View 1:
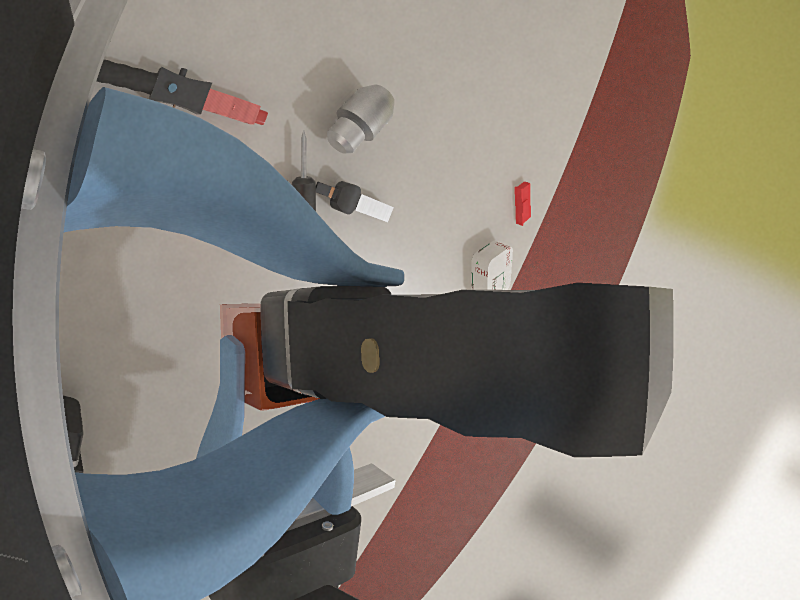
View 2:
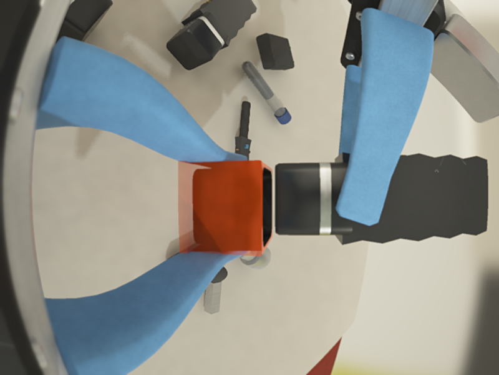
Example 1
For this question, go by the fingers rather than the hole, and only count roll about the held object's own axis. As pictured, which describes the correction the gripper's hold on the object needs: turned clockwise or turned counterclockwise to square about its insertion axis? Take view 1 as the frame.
It needs to be turned clockwise.
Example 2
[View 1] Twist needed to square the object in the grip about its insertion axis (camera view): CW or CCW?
CW
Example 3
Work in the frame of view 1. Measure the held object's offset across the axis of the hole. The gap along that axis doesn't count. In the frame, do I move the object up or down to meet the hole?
down
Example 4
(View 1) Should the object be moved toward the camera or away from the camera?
away from the camera
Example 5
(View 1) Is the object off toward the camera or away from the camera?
toward the camera
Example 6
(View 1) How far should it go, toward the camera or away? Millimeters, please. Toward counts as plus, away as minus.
-3.8 mm
